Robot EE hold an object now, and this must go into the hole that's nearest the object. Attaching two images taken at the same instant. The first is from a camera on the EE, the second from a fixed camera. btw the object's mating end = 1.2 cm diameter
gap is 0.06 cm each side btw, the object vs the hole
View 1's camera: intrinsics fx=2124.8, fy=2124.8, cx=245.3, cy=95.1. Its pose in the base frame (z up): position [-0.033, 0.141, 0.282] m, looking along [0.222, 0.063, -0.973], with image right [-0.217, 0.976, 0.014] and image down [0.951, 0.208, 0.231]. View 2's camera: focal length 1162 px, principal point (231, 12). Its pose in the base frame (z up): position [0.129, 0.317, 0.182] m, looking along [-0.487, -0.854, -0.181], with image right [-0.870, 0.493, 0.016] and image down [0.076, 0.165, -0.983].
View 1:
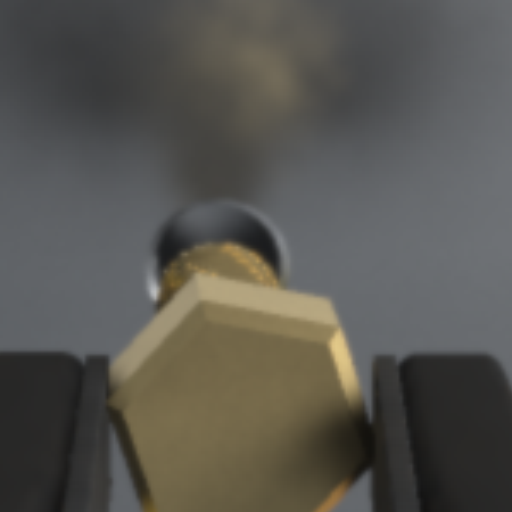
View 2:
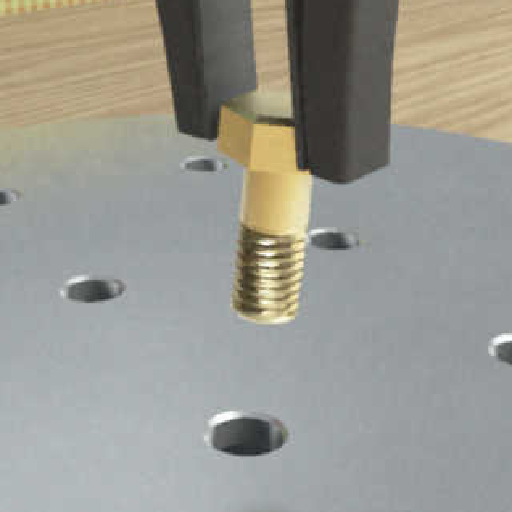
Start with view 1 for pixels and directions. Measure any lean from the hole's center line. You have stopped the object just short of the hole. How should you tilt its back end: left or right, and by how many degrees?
Left, 3°
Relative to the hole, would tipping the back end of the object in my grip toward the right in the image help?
No
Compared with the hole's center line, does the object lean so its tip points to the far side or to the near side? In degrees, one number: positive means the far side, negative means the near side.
3
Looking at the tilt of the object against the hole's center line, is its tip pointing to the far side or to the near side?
Far side
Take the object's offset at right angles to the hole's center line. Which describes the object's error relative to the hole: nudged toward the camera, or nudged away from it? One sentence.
It's nudged toward the camera.
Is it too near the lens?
Yes
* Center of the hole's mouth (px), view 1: (217, 268)
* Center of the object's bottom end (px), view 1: (218, 302)
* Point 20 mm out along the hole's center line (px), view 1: (218, 334)
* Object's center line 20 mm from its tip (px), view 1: (231, 367)
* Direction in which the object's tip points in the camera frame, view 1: [-0.07, -0.17, 0.98]
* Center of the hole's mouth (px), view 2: (245, 432)
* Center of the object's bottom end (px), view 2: (263, 309)
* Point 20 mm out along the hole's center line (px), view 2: (247, 326)
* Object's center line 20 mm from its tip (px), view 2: (275, 200)
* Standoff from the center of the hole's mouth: 22 mm
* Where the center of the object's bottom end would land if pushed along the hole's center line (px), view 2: (261, 425)
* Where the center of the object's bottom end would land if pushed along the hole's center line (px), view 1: (217, 233)
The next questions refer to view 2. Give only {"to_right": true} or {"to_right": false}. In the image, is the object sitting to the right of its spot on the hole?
{"to_right": true}
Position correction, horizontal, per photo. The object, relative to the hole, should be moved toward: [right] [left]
Left
